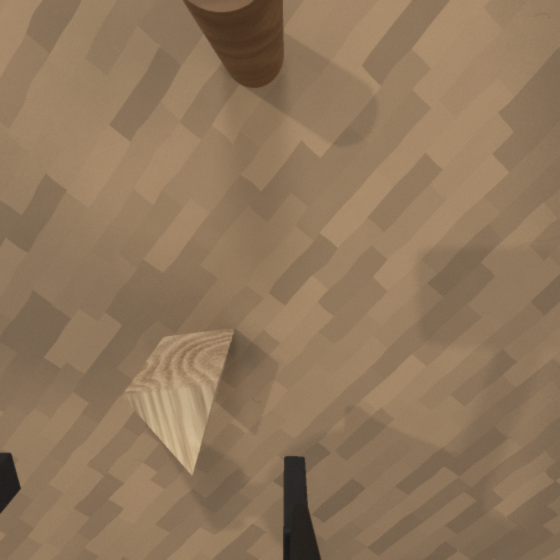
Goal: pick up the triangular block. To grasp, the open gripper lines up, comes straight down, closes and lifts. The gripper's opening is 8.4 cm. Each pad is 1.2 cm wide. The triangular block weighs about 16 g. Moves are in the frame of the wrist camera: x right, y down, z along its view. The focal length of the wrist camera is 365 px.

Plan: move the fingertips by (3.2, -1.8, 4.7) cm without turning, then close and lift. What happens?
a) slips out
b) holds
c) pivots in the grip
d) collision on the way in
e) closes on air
b
